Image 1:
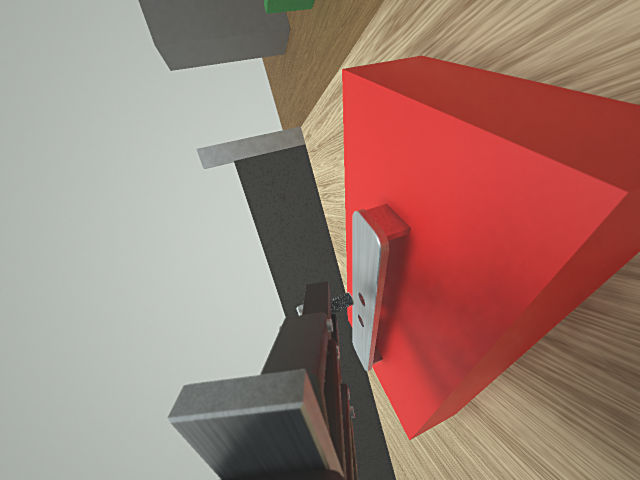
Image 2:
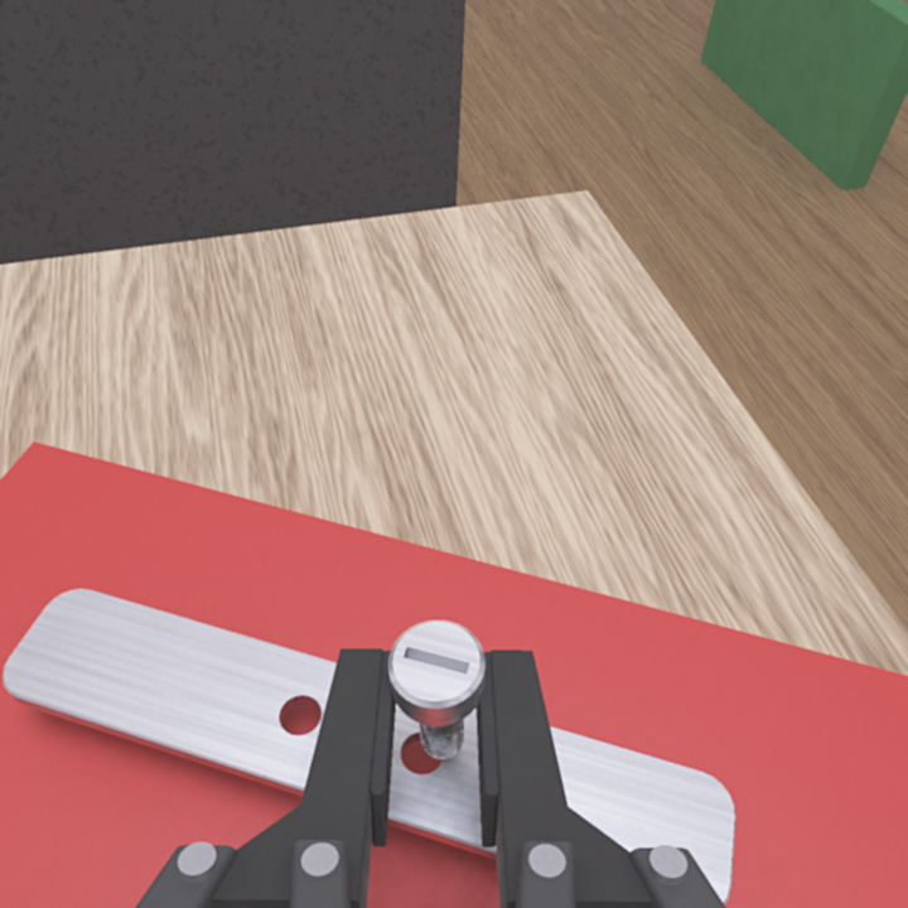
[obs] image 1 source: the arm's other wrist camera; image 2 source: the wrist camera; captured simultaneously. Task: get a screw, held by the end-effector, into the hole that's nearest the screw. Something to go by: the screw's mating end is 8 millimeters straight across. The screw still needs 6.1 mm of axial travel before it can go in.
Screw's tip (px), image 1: [351, 298]
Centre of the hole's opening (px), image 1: [361, 299]
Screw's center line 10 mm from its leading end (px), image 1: [335, 305]
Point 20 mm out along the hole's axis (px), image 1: [329, 312]
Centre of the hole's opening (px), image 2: [422, 752]
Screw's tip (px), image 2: [443, 739]
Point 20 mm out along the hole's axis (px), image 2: [423, 705]
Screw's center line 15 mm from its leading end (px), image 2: [439, 702]
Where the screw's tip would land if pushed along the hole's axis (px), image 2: [442, 752]
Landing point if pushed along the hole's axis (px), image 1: [361, 294]
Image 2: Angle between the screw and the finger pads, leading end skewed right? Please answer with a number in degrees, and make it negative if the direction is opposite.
+3
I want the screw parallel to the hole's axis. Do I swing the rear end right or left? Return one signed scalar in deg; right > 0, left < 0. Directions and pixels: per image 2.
+4
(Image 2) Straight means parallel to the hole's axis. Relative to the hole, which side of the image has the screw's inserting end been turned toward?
Right
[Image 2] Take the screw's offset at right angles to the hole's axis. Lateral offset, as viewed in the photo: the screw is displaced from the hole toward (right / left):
Right
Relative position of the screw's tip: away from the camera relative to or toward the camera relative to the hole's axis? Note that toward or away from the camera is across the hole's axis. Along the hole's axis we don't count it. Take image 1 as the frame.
Toward
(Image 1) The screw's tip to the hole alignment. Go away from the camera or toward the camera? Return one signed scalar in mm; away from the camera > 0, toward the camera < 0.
+2.5
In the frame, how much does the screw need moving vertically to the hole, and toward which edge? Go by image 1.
2.8 mm, toward the bottom edge
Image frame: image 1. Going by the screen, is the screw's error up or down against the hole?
The error is up on the screen.
